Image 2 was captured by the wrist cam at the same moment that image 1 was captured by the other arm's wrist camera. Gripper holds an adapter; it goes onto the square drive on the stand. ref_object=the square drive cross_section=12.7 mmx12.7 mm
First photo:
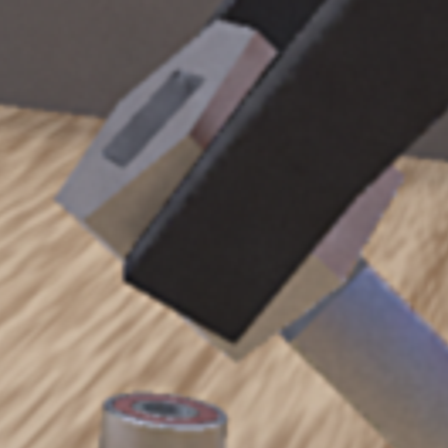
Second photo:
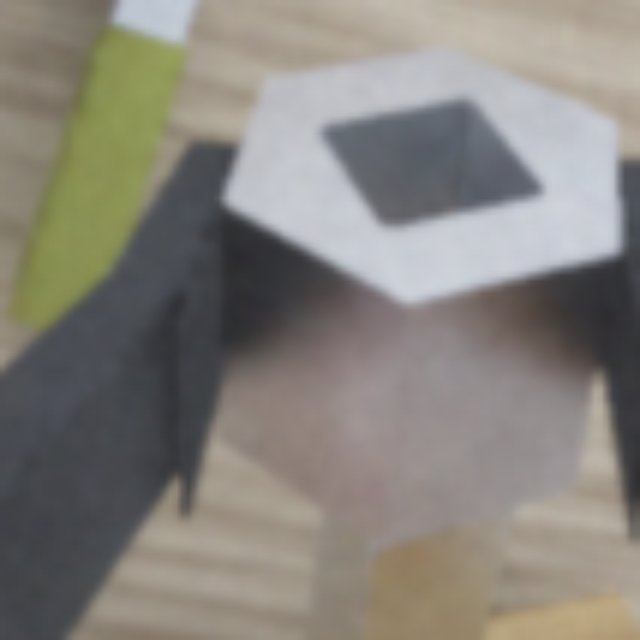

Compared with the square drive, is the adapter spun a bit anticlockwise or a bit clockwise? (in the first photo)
anticlockwise

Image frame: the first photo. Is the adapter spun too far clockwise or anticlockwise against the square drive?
anticlockwise

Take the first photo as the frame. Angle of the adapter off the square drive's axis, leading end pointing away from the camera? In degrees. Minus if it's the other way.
1.9

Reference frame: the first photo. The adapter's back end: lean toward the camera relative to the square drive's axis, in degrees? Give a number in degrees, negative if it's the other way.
1.9

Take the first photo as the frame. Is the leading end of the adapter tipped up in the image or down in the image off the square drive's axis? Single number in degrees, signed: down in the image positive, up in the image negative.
-1.4

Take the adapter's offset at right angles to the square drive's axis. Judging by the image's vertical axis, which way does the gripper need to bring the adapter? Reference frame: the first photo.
Down

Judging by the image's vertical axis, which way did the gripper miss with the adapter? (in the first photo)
Up

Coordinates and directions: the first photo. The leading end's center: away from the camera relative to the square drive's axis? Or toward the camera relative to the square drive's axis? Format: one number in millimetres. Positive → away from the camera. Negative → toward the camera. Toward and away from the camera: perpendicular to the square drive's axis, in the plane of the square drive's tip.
-3.0

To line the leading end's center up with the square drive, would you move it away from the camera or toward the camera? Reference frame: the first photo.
Away
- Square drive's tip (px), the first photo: (316, 291)
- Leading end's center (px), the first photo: (300, 259)
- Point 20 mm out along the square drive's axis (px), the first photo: (194, 169)
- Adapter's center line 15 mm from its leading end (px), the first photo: (206, 169)
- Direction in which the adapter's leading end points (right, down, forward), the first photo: [0.72, 0.67, 0.20]
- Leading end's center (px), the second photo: (405, 394)
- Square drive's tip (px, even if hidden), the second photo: (428, 420)
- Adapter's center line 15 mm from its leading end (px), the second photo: (420, 250)
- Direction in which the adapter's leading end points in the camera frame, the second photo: [-0.06, 0.87, 0.49]
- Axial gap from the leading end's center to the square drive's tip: 4.9 mm
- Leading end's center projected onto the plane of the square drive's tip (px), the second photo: (399, 437)
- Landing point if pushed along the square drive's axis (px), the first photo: (331, 289)
